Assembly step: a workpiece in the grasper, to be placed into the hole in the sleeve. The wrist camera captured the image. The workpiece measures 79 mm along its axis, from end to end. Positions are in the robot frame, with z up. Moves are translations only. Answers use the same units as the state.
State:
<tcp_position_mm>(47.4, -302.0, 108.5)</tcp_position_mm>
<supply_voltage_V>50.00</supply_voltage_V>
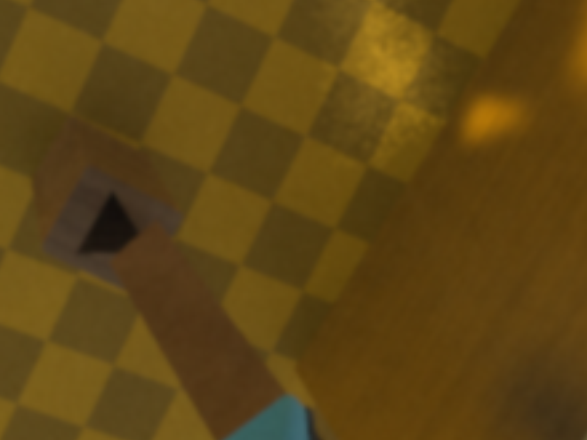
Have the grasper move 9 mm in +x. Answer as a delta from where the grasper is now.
(9.0, 0.0, 0.0)
